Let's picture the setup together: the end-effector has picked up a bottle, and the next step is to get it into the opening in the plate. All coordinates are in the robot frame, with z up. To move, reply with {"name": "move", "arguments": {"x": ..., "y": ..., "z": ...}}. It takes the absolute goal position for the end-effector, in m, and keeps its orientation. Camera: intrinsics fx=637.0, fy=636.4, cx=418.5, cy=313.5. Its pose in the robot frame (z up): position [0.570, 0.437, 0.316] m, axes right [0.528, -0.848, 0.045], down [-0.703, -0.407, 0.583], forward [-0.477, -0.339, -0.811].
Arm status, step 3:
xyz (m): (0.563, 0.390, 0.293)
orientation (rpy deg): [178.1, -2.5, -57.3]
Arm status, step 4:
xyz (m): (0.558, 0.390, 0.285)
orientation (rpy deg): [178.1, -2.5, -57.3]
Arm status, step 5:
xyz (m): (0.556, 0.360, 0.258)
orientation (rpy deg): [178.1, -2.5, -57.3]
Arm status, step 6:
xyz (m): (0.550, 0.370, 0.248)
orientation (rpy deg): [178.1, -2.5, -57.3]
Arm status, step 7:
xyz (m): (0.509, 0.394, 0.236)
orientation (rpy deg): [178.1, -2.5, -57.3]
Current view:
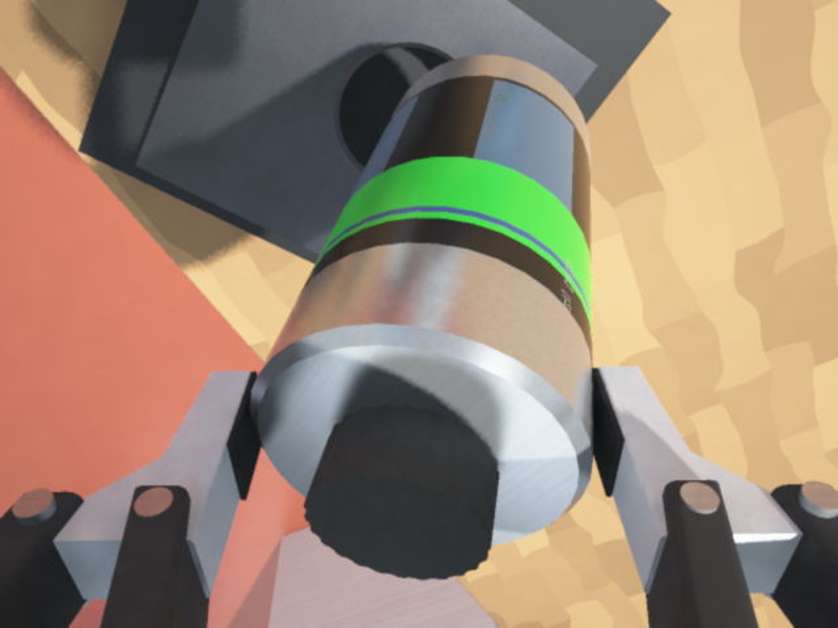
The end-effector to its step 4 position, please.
{"name": "move", "arguments": {"x": 0.558, "y": 0.390, "z": 0.285}}

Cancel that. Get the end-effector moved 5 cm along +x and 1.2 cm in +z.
{"name": "move", "arguments": {"x": 0.559, "y": 0.394, "z": 0.248}}
